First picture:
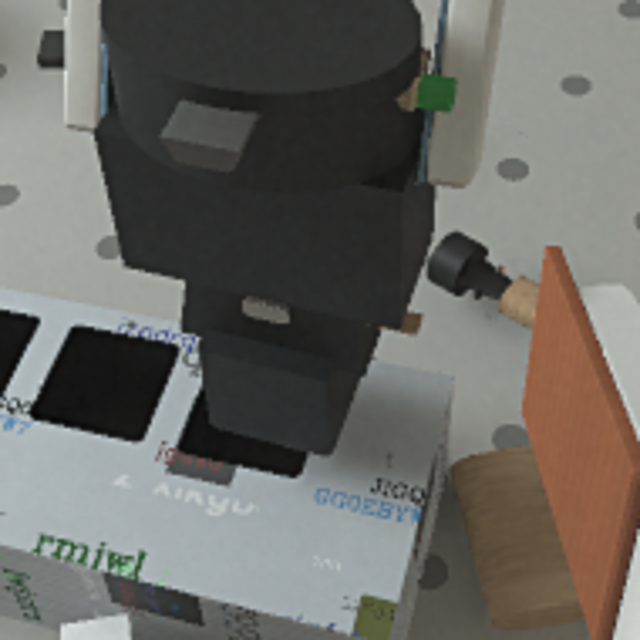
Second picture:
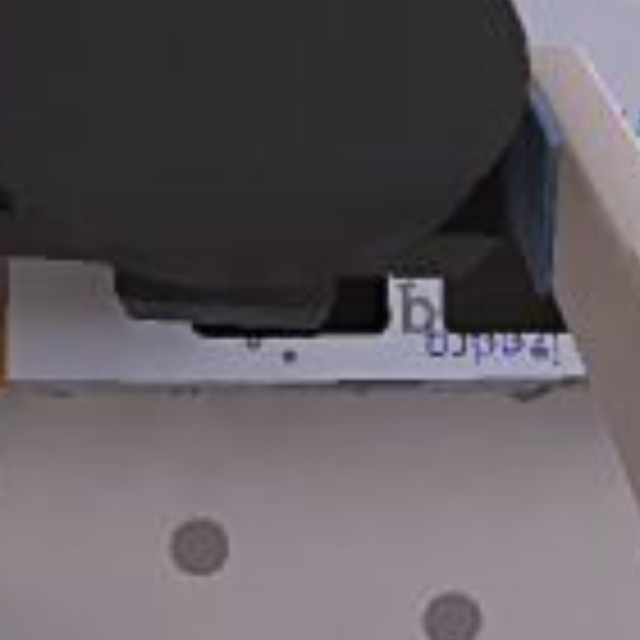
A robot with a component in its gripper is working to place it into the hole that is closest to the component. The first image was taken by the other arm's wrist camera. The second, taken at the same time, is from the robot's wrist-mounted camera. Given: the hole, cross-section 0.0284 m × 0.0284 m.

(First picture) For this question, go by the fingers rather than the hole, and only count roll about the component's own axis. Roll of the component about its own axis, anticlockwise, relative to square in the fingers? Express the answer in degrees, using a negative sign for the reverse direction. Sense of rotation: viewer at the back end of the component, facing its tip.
-3

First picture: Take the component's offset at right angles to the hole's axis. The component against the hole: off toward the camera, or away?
toward the camera

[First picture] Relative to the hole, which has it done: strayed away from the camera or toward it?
toward

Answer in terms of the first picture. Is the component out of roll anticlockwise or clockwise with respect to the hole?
clockwise

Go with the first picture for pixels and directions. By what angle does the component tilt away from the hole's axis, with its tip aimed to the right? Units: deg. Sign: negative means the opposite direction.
0

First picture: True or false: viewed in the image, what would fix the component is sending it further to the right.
False

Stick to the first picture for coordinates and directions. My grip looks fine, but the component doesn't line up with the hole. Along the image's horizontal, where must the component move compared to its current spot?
To the left of it.

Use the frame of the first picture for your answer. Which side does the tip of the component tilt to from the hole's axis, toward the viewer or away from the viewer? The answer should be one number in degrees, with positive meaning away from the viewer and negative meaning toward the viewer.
0

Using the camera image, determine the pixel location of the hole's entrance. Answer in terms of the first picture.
(255, 413)

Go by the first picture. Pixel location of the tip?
(289, 393)

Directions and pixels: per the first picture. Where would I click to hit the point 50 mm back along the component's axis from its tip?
(276, 236)

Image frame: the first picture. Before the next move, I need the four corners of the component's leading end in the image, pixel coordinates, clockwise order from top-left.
(253, 334), (365, 361), (329, 458), (212, 426)

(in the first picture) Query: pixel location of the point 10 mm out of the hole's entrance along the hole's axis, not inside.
(252, 386)

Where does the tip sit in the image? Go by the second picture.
(229, 228)

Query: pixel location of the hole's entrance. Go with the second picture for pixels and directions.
(288, 239)

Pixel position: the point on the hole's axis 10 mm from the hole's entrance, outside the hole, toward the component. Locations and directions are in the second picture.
(291, 229)

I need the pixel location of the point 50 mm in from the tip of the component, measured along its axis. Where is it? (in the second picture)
(229, 163)

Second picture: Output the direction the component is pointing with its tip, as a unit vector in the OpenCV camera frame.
[0.00, 0.31, 0.95]

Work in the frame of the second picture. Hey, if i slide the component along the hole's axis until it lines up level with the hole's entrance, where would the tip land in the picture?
(229, 238)

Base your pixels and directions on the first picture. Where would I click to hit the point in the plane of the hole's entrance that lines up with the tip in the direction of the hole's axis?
(292, 421)

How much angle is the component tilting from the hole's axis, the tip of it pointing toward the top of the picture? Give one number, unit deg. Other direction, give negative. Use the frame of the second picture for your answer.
0
